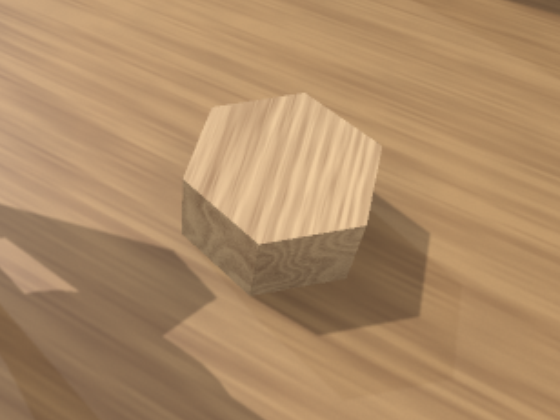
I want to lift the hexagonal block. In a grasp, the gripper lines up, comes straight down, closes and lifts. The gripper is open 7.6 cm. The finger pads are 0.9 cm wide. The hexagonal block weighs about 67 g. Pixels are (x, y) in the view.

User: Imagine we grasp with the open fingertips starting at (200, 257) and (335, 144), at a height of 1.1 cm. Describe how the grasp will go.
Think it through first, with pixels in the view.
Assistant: Way in: clear.
The fingers overlap it by 2.3 cm from their tips.
Width at the pads: 6.2 cm
Once gripped, the pads press on it head-on.
Weight: about 67 g
Center of mass: (278, 191), 0.2 cm horizontally from the middle of where it's gripped
The pads can hold that.
Answer: It's held firmly, and lifts cleanly.
